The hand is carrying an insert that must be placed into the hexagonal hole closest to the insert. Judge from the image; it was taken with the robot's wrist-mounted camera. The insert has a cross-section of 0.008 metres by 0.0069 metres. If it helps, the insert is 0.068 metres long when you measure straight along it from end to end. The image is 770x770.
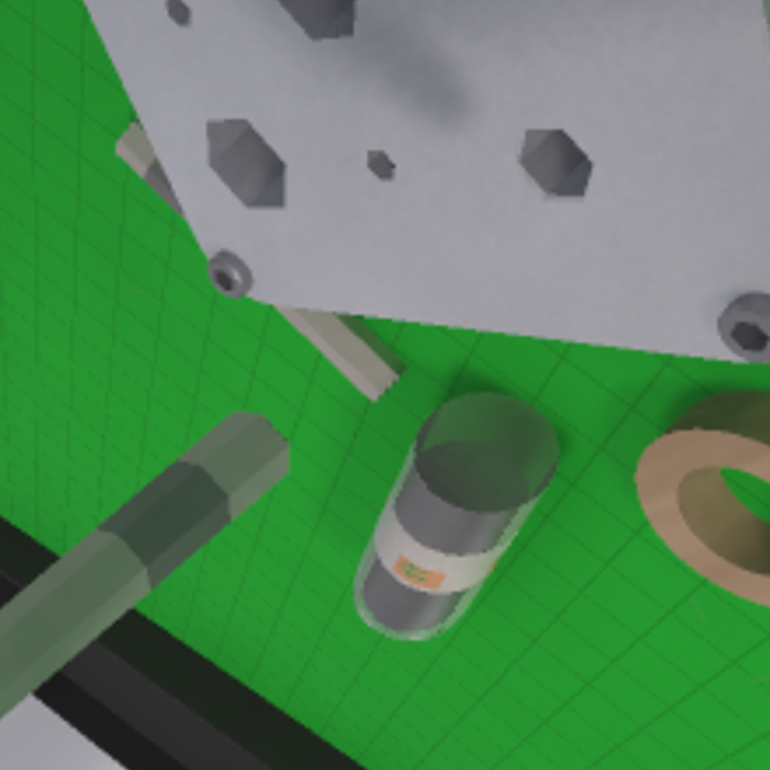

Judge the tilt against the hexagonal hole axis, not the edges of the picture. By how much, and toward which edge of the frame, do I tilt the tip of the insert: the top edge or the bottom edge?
1.9° toward the top edge
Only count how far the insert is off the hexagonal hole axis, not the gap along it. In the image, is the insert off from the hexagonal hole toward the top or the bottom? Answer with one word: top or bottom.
bottom
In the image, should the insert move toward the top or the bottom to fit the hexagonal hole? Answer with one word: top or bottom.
top
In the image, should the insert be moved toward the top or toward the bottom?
Top
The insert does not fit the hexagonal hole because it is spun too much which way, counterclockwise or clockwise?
counterclockwise
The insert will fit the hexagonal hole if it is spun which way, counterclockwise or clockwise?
clockwise
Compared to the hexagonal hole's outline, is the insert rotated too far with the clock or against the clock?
against
